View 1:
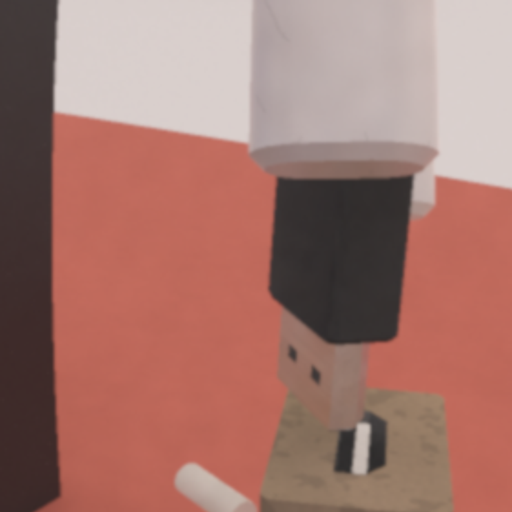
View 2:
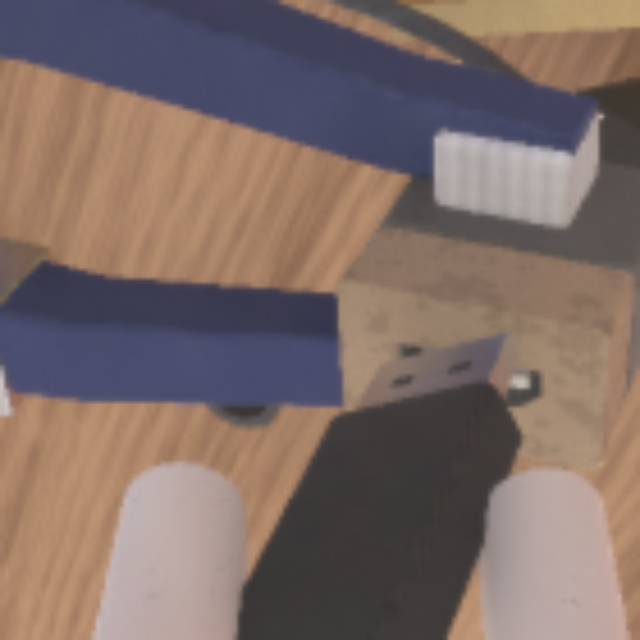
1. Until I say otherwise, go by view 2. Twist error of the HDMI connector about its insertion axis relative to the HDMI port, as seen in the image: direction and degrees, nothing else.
counterclockwise 27°
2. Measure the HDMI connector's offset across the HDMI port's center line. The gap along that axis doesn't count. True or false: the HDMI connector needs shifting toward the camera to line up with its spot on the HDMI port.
False
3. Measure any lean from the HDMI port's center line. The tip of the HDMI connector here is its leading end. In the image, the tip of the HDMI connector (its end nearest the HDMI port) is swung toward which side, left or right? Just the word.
left
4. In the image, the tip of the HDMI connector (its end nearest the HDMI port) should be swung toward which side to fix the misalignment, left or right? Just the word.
right
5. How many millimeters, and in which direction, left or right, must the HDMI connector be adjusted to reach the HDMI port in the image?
1.9 mm, right
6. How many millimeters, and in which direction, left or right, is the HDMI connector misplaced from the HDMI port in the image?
1.9 mm, left
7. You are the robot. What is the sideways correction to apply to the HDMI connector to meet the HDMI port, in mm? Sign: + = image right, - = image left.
+1.9 mm
